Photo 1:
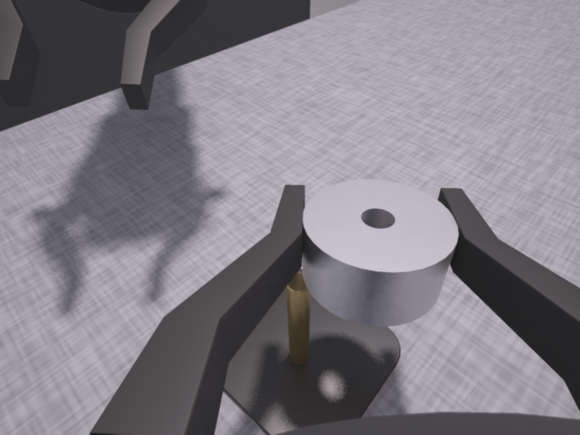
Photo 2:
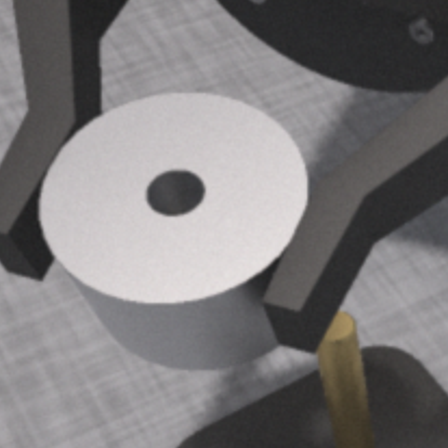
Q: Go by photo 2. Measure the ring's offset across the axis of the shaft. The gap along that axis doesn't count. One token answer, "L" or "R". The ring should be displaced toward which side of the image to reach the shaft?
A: R
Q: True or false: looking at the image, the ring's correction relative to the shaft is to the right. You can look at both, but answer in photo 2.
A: True
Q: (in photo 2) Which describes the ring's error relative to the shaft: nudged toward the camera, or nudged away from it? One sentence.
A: It's nudged away from the camera.
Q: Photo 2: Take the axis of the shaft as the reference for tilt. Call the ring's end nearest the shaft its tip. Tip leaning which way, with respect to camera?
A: Away from the camera.
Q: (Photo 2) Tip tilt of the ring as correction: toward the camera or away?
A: As correction, the tip should be tilted 7° toward the camera.
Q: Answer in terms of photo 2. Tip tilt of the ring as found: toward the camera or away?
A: As found, the tip is tilted 7° away from the camera.
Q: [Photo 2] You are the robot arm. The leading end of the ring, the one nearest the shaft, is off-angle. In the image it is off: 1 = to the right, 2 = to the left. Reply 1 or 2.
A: 1
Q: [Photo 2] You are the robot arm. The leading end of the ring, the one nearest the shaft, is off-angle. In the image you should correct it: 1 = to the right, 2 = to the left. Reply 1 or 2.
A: 2
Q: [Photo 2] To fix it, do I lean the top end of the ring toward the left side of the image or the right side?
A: Right side
